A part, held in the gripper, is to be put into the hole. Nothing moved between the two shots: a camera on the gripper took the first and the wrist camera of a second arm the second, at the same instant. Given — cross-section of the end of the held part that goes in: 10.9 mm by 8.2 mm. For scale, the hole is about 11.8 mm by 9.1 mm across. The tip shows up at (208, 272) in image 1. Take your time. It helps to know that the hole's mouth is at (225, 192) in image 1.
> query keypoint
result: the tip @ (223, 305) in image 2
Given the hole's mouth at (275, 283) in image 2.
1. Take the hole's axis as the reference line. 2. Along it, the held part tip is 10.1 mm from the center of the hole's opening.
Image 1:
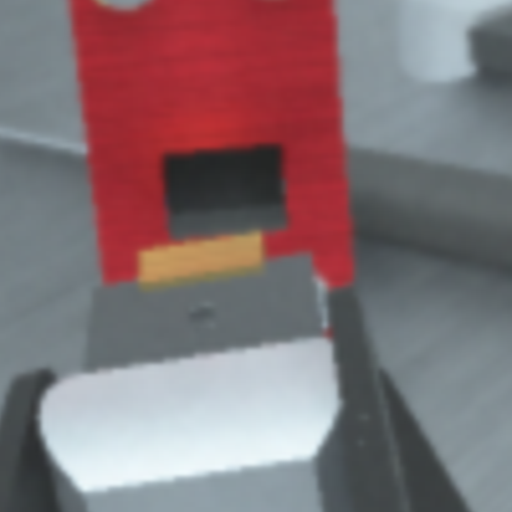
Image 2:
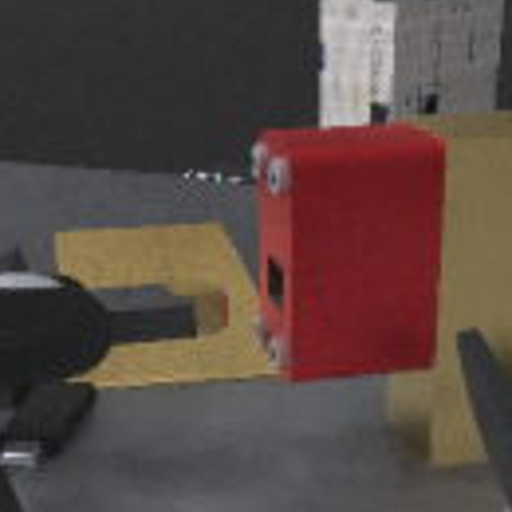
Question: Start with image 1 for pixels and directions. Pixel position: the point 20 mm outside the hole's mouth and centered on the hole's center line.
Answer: (227, 268)
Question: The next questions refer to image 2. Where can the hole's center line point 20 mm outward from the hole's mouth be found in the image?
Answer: (174, 292)
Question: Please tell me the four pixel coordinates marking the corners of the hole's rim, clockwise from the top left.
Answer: (267, 253), (283, 270), (283, 315), (268, 296)
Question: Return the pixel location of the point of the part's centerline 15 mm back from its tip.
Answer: (148, 312)
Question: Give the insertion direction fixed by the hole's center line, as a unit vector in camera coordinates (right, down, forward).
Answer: [0.97, -0.11, 0.20]
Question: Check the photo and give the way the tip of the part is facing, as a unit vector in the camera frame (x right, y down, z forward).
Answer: [0.97, -0.11, 0.20]
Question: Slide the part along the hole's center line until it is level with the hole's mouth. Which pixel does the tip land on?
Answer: (272, 300)
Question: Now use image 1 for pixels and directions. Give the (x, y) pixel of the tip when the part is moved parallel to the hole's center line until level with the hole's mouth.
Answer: (207, 233)
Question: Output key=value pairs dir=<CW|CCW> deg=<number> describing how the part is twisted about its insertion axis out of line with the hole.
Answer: dir=CCW deg=4
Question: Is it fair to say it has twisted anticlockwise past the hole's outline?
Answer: Yes
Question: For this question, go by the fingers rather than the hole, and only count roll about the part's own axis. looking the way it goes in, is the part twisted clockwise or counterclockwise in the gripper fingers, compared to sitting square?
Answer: clockwise
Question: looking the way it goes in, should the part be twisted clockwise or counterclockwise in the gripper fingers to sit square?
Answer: counterclockwise
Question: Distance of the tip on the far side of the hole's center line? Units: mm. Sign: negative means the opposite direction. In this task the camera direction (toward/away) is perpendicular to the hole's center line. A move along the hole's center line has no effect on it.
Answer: 4.2
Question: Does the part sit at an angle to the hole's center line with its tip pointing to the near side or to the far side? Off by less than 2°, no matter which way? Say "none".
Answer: none
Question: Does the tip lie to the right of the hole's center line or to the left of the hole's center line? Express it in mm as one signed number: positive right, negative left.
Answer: -1.8
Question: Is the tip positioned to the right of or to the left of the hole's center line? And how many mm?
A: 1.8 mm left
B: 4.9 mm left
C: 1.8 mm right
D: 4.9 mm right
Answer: A
